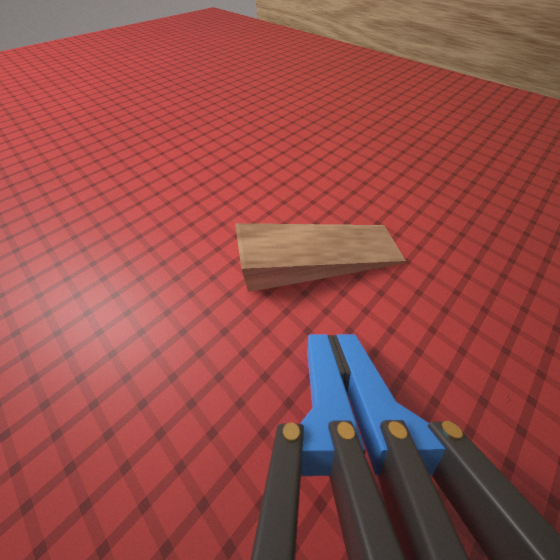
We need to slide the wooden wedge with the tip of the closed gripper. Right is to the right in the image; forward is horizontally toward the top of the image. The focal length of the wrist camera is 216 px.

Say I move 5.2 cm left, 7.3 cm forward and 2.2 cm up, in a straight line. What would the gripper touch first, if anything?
The wooden wedge

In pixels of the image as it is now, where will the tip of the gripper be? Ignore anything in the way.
(232, 205)

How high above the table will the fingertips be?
2.8 cm

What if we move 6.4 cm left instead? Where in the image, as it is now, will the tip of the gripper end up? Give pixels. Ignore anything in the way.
(200, 344)
